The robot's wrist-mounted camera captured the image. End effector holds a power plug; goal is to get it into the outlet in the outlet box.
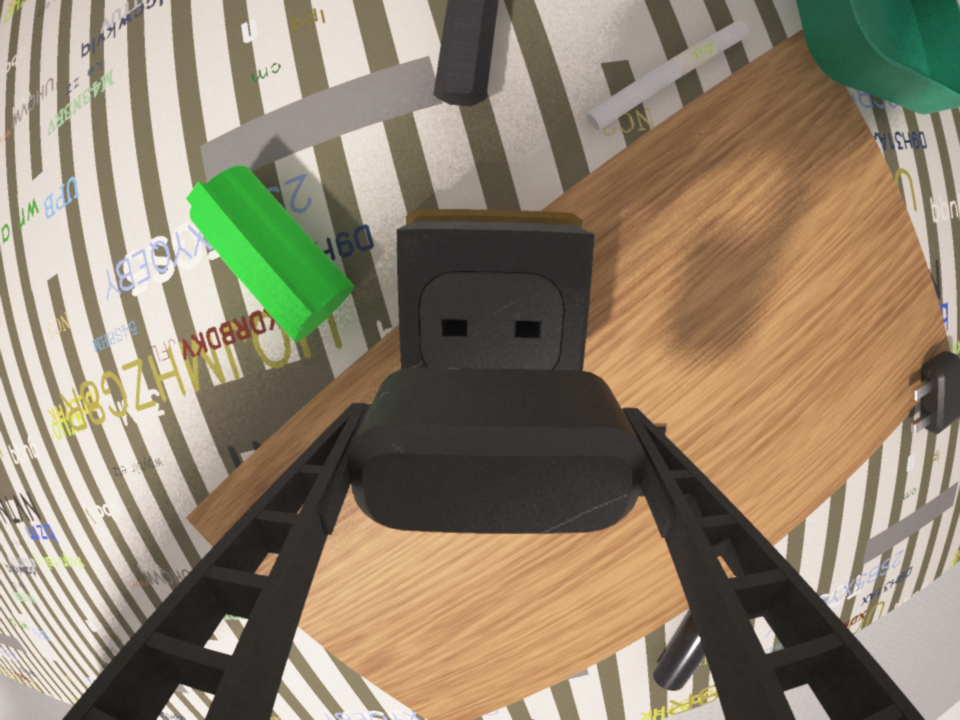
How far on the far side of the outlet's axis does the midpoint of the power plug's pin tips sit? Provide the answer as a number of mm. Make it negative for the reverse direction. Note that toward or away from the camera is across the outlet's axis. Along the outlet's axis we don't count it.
0.6
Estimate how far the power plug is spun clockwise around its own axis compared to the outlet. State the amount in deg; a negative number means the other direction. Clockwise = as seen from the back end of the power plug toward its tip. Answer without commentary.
0
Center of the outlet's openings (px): (491, 329)
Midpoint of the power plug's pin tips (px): (493, 376)
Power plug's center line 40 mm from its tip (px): (497, 480)
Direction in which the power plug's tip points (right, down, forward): [0.00, -0.36, 0.93]
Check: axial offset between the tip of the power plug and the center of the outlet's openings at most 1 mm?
No
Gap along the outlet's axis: 33.7 mm
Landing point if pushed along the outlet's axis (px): (492, 330)
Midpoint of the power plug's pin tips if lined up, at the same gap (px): (492, 373)
